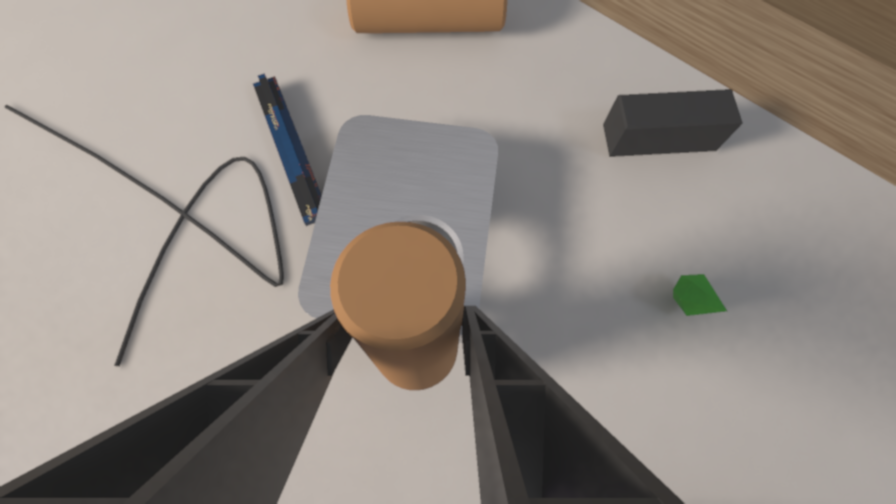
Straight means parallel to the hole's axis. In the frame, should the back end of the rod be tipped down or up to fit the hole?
down
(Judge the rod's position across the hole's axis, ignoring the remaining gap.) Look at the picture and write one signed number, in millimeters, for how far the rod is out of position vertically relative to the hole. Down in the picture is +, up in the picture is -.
+34.4 mm
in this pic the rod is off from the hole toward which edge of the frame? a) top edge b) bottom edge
b
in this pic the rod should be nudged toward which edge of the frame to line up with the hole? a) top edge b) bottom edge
a
